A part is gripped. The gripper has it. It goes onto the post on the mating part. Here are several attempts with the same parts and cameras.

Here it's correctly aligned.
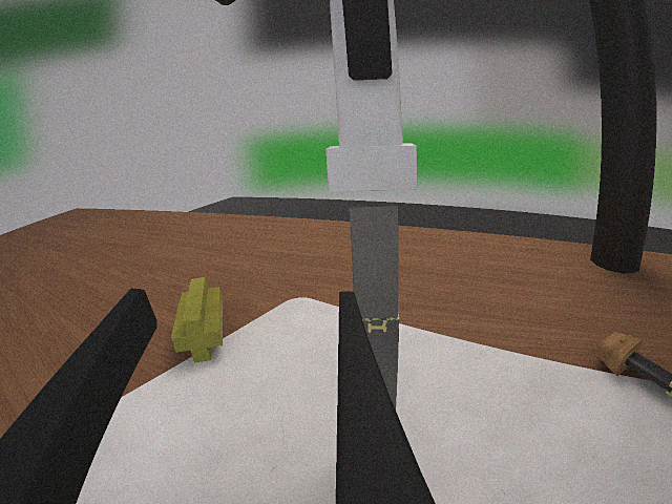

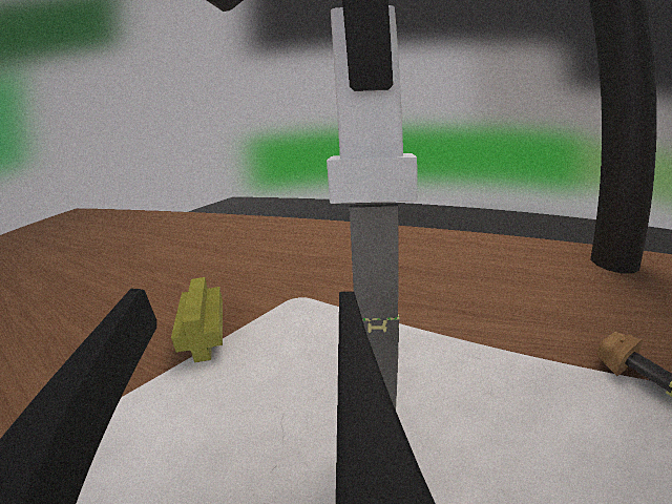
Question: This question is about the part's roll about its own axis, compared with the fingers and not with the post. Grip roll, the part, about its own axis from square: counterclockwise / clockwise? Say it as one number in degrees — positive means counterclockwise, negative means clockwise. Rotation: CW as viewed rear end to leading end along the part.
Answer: 0.0
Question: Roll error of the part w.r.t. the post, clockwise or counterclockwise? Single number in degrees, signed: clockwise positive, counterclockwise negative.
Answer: 0.0
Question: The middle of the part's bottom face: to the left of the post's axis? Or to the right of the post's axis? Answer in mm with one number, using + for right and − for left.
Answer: 0.1
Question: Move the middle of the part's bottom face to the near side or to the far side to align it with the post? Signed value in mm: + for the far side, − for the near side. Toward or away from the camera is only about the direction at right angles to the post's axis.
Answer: 0.0
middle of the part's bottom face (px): (373, 197)
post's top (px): (373, 205)
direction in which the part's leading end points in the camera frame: [0.06, 0.94, 0.34]

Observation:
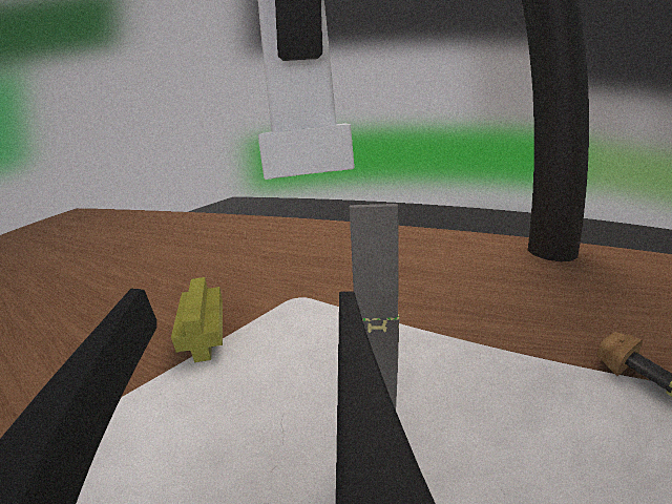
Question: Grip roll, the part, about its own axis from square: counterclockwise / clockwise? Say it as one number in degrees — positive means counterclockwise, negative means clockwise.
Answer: -0.8
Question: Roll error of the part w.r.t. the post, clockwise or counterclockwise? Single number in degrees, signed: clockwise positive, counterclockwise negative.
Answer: -10.3
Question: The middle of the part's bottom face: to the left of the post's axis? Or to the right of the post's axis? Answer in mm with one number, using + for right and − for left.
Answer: -19.3
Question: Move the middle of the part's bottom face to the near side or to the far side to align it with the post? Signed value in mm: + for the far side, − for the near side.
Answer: 1.6
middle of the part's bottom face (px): (308, 170)
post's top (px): (373, 205)
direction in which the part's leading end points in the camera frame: [0.09, 0.92, 0.37]

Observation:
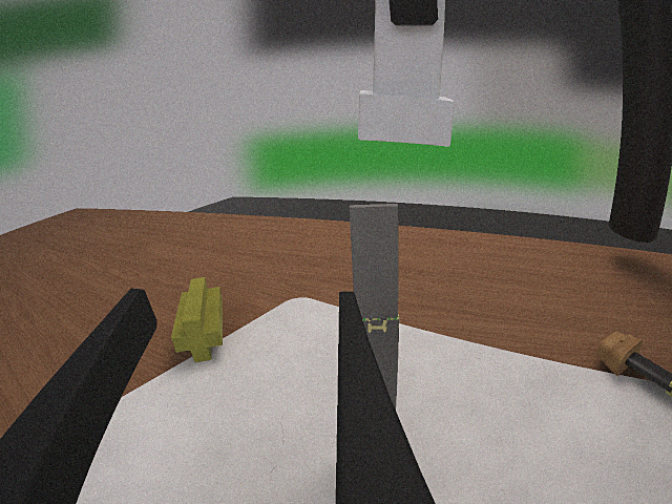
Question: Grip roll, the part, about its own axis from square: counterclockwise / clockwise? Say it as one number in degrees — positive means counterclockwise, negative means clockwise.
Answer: 1.2
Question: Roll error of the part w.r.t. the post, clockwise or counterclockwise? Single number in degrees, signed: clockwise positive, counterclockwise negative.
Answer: 0.0
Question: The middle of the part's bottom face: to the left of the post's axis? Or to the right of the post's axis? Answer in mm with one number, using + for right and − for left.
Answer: 9.6
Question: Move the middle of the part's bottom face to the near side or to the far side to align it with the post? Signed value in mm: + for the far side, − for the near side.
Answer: 2.4
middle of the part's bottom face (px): (402, 137)
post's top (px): (373, 205)
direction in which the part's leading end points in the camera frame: [-0.02, 0.87, 0.50]

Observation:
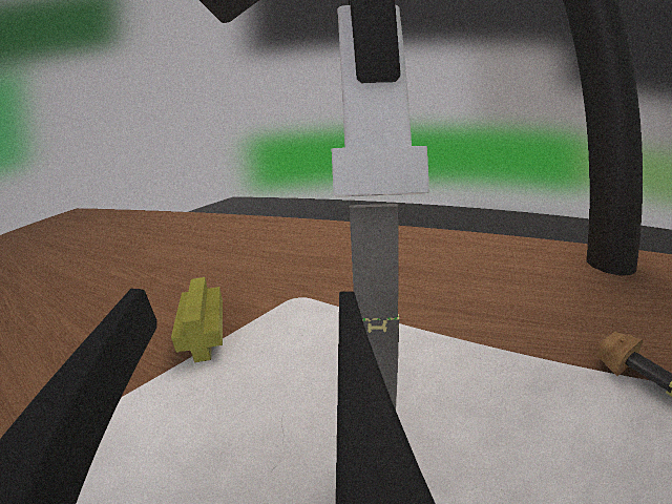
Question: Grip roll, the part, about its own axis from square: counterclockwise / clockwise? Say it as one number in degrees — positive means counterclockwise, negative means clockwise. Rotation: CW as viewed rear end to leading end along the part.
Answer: 0.0
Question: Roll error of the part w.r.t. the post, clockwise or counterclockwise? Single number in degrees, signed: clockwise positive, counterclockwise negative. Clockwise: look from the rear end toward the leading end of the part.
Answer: -3.2
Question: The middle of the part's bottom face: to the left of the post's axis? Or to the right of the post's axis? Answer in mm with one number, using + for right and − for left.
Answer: 2.1
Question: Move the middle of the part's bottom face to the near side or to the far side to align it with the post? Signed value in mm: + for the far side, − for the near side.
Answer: 8.6
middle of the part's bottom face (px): (380, 194)
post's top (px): (373, 205)
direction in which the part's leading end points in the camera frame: [0.04, 0.99, 0.13]

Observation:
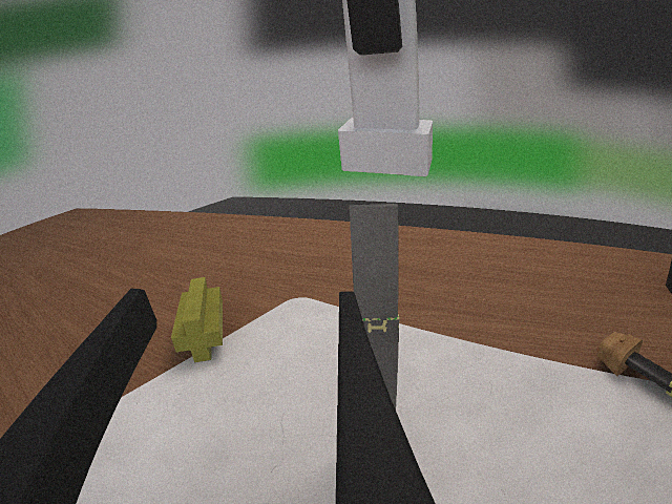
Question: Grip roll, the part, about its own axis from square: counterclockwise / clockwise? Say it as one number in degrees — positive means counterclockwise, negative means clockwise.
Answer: 0.6
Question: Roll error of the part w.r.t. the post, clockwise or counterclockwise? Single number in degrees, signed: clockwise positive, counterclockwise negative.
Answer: 14.9
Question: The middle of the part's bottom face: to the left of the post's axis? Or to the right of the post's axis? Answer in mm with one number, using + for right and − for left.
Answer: 5.0
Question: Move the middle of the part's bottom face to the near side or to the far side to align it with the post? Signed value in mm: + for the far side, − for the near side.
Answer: -1.6
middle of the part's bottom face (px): (388, 164)
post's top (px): (373, 205)
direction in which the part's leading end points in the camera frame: [0.10, 0.80, 0.59]

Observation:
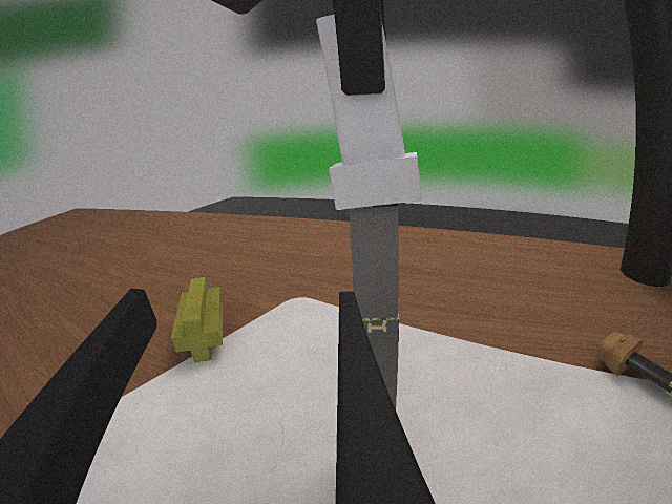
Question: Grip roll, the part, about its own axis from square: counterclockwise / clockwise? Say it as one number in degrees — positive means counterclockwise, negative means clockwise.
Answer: 0.0
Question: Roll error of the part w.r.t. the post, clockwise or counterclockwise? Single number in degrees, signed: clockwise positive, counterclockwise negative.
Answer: 7.2
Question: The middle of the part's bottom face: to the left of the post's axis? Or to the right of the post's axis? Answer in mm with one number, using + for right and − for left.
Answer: 2.3
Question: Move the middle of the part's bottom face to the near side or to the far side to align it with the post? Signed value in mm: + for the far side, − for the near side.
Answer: 0.0
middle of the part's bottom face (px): (380, 200)
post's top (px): (373, 205)
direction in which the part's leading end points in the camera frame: [0.17, 0.93, 0.32]

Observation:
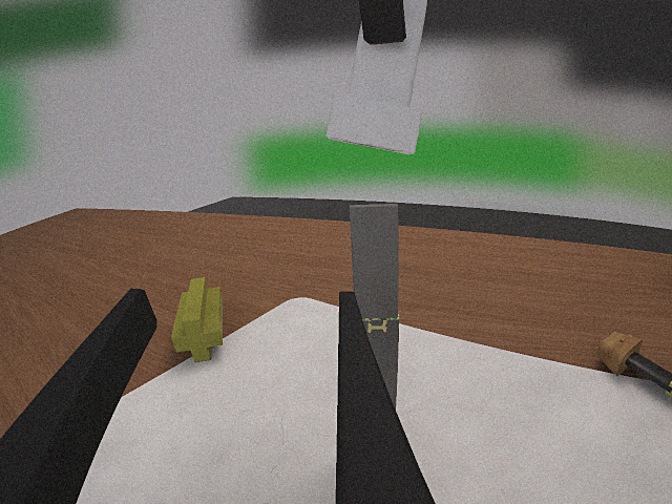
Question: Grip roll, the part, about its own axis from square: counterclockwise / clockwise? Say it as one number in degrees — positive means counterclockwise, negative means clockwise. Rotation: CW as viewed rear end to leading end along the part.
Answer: 17.5
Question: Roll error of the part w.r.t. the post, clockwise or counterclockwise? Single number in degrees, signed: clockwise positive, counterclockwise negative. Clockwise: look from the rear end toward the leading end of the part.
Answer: -0.3
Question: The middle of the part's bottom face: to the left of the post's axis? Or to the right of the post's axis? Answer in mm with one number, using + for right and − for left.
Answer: -0.3
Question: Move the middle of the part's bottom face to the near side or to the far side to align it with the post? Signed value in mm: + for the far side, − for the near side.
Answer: -0.5
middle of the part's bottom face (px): (370, 146)
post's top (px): (373, 205)
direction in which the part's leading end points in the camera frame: [-0.18, 0.95, 0.26]
